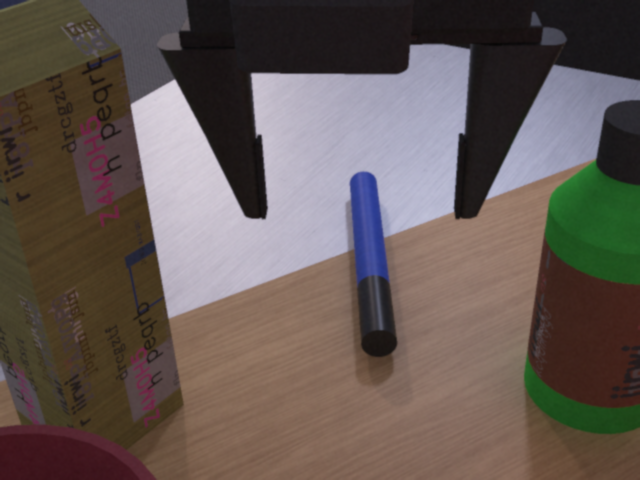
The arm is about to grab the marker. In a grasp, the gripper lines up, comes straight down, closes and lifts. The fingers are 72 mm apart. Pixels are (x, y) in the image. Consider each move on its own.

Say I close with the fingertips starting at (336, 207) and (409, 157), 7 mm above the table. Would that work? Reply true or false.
false

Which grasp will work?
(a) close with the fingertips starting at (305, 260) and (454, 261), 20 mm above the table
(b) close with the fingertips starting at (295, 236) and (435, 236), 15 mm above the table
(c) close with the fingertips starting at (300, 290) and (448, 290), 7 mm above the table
(c)

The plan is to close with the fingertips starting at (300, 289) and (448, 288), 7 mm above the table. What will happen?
It's held firmly, and lifts cleanly.

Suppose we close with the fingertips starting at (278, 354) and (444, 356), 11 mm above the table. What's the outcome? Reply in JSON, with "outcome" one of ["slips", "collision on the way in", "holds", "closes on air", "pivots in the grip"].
{"outcome": "closes on air"}

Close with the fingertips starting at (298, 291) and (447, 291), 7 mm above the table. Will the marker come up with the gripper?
Yes

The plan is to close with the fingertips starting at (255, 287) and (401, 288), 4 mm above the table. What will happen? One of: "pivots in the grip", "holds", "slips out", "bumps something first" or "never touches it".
holds

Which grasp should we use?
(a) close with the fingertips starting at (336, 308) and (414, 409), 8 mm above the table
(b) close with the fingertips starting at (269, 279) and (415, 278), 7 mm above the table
(b)

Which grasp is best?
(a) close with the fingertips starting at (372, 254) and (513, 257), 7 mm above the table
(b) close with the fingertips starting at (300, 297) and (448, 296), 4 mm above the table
(b)
